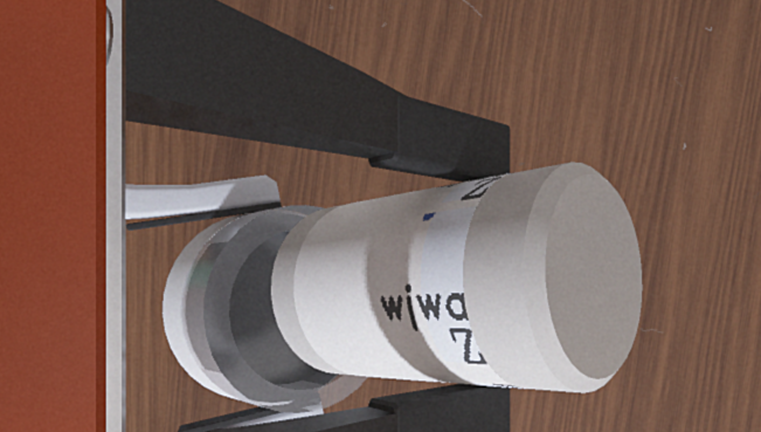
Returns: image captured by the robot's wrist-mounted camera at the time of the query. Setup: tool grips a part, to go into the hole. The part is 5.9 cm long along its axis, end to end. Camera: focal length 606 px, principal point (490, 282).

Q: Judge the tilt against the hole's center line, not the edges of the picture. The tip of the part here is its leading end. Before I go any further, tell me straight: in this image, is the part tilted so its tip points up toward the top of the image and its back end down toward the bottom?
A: No
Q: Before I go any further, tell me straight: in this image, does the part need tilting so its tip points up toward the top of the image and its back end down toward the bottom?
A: Yes
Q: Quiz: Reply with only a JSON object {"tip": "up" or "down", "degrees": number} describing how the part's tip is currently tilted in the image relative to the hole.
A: {"tip": "down", "degrees": 3}
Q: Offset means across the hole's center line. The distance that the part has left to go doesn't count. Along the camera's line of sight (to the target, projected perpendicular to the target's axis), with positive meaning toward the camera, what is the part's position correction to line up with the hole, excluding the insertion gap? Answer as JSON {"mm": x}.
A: {"mm": -2.7}
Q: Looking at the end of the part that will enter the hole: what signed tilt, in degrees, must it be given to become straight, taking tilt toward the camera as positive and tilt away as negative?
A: -6°
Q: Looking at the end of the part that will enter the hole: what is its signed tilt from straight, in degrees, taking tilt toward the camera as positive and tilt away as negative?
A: 6°
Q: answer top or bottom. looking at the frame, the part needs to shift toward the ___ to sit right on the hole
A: bottom
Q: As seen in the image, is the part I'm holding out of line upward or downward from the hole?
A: upward
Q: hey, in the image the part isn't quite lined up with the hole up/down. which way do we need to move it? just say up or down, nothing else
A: down
